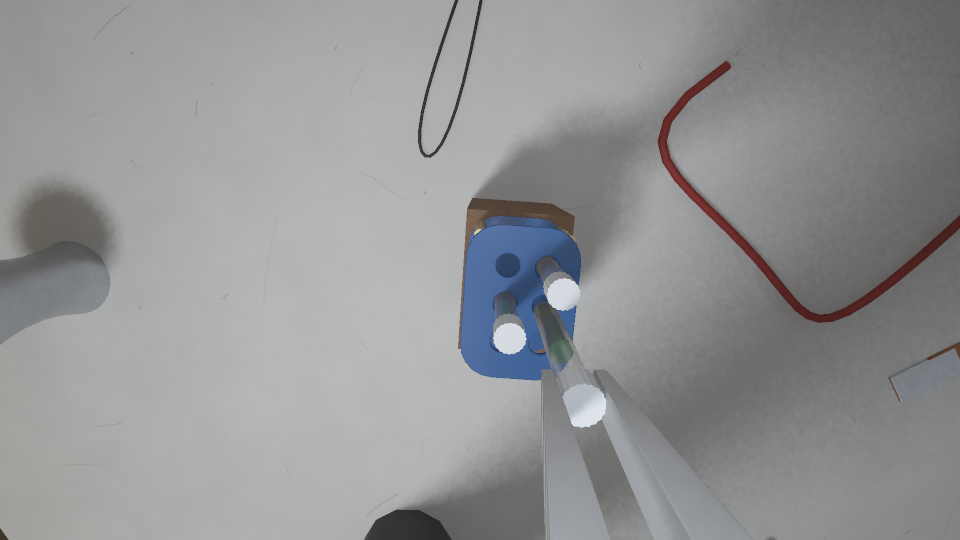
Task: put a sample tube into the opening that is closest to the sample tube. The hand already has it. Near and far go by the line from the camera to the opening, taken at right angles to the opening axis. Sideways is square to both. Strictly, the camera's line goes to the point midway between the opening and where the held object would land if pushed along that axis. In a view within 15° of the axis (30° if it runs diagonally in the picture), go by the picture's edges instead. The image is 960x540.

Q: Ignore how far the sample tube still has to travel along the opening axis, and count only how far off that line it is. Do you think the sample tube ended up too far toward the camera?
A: Yes

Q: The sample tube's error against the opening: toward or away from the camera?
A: Toward
